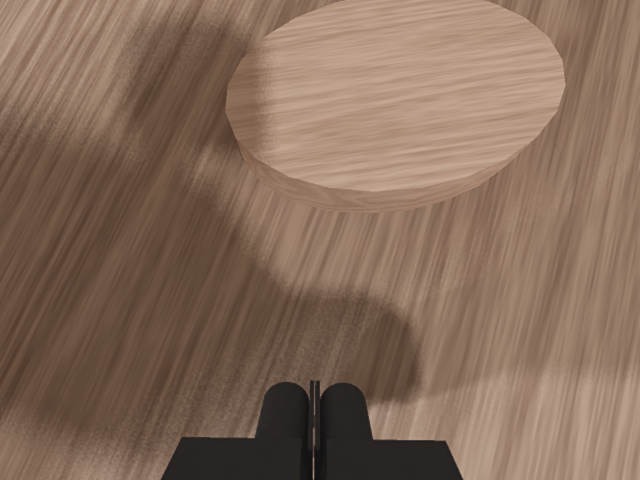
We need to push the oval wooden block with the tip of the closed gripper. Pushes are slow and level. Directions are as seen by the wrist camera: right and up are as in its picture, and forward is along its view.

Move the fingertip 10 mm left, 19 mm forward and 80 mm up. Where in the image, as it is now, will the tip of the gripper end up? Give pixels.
(281, 117)

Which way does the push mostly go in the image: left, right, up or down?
up

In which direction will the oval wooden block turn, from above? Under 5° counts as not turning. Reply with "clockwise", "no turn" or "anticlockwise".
clockwise
